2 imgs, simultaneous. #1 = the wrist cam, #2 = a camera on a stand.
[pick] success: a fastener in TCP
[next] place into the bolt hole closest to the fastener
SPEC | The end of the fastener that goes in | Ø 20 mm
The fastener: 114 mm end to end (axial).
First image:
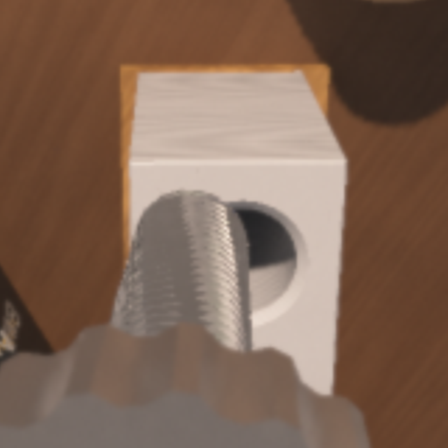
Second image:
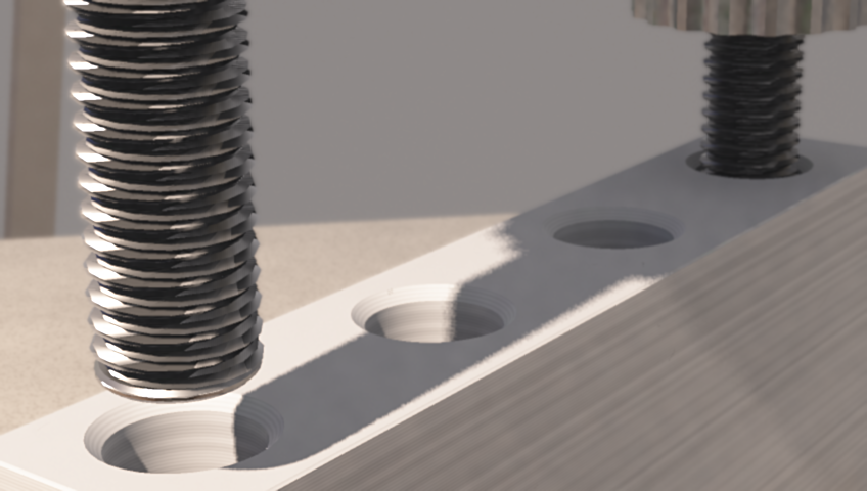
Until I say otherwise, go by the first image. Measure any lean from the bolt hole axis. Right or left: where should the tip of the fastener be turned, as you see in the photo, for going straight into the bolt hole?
left
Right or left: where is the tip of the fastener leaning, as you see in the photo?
right
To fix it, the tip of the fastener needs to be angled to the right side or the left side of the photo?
It needs to be angled to the left side.
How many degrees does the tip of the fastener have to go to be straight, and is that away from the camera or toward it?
2.4°, toward the camera
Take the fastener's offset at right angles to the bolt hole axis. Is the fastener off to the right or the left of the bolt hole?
It's off to the left.
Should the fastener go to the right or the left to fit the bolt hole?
It should go to the right.
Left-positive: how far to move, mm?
-8.5 mm
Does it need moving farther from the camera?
Yes.
